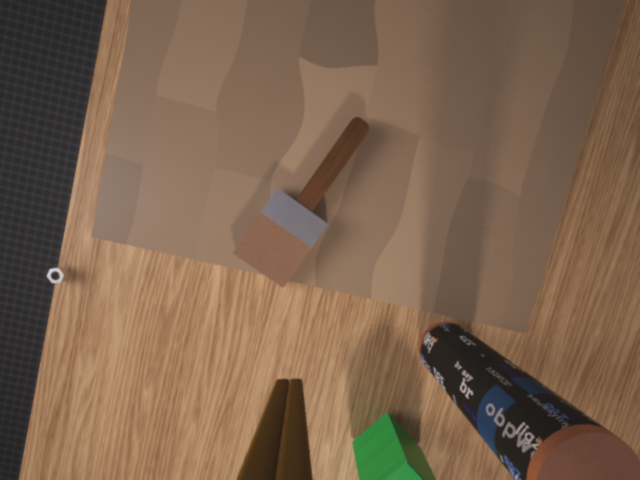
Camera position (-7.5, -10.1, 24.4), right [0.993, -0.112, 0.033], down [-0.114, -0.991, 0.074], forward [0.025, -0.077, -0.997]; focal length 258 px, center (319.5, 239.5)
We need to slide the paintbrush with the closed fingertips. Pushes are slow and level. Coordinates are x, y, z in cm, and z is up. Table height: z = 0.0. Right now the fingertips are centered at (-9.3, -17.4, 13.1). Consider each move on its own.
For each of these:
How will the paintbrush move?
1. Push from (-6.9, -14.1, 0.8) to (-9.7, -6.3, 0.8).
It slides, and turns clockwise by about 20° (seen from above).
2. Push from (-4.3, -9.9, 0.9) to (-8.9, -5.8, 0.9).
It slides, and turns counterclockwise by about 30° (seen from above).
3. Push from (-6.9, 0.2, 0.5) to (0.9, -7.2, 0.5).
It slides, and turns clockwise by about 35° (seen from above).
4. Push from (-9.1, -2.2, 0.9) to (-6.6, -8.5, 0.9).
It slides, and turns clockwise by about 20° (seen from above).
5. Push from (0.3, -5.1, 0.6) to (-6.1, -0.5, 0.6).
It slides, and turns counterclockwise by about 30° (seen from above).
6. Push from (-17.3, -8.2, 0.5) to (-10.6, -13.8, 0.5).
It slides, and turns counterclockwise by about 25° (seen from above).
